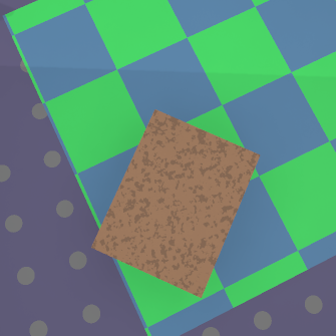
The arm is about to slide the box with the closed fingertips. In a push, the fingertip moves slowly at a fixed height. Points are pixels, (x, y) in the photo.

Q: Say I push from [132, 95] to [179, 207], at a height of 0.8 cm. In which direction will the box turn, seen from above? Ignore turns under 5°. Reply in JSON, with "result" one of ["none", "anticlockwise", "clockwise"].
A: {"result": "clockwise"}
